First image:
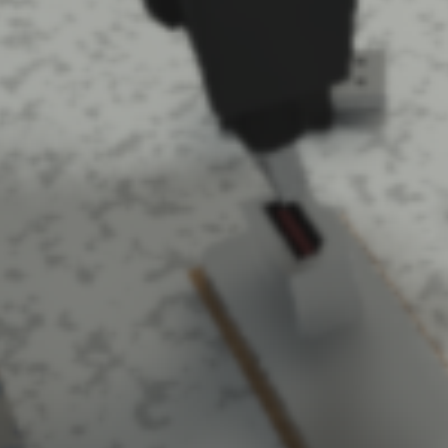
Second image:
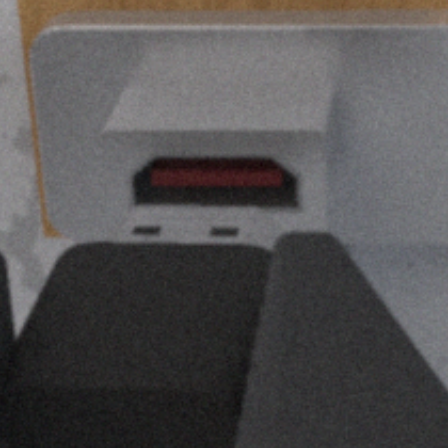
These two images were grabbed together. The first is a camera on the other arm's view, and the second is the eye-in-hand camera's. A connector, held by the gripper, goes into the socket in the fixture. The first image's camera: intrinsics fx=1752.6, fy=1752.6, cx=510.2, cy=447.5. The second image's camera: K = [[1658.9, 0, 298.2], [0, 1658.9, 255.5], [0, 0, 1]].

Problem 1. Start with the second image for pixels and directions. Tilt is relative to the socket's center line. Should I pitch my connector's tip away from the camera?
Yes.
